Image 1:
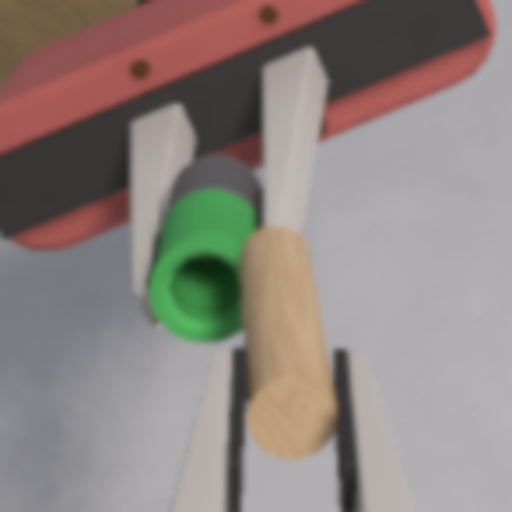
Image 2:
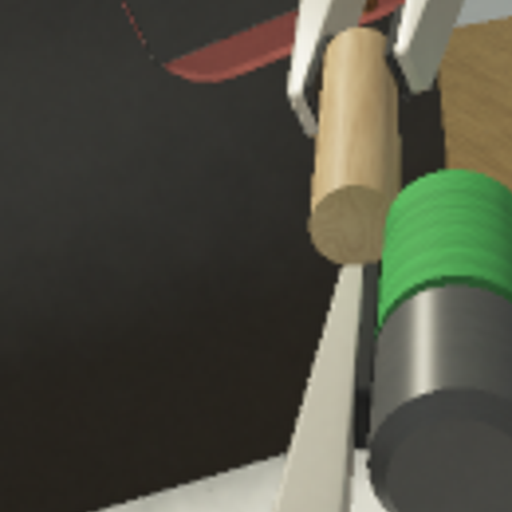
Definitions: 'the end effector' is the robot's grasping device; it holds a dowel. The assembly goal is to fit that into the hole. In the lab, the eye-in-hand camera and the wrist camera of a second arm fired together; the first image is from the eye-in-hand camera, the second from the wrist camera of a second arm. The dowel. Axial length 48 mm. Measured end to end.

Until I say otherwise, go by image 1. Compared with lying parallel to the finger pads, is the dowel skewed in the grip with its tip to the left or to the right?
left

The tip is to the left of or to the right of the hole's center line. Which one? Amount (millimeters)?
right, 10.7 mm

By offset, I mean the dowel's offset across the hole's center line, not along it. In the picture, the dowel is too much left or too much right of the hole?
Too much right
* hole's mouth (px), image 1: (205, 291)
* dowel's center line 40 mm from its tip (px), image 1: (289, 387)

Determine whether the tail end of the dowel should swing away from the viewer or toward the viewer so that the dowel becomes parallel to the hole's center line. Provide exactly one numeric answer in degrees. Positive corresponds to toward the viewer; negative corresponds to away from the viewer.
0
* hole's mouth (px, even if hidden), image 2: (456, 234)
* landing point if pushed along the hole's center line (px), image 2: (354, 227)

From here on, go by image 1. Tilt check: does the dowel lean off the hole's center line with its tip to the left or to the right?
left

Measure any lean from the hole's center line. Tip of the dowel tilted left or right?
Left
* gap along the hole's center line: 0.4 mm
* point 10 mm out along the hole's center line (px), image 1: (201, 320)
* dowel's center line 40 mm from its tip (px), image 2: (360, 82)

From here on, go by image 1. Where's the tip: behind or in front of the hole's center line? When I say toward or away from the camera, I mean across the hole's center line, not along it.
in front

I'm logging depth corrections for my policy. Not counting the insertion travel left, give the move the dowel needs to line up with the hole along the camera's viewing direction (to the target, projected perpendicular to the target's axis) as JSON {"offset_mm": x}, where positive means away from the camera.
{"offset_mm": 6.4}
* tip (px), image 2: (355, 225)
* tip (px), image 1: (275, 258)
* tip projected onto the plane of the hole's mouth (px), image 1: (275, 257)

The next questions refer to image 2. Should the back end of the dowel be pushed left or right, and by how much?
Right, 2°

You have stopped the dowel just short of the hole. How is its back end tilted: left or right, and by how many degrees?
Left, 2°
